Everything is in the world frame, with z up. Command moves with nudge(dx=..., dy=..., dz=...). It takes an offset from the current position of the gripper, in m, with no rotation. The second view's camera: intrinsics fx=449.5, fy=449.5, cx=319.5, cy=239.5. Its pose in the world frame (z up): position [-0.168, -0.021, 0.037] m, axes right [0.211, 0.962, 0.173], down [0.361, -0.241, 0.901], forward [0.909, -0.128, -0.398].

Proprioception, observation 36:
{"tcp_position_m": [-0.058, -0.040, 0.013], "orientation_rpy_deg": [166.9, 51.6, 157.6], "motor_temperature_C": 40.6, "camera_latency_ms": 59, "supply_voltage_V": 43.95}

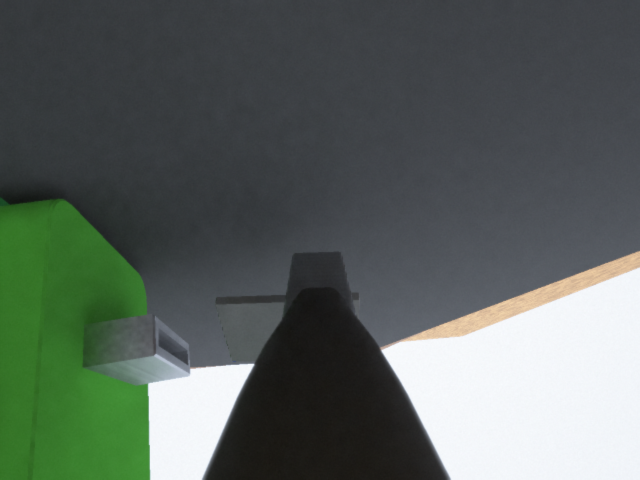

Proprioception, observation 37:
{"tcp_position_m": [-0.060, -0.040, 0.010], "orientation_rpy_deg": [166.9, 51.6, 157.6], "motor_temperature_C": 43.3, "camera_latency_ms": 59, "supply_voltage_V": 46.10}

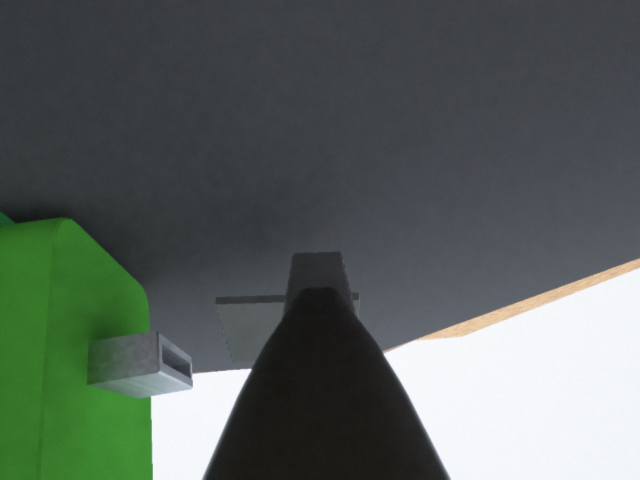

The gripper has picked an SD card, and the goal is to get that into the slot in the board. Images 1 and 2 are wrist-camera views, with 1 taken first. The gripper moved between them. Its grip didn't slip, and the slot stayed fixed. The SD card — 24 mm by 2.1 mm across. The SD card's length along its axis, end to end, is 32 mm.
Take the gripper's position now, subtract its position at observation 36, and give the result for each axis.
[-0.002, 0.000, -0.003]
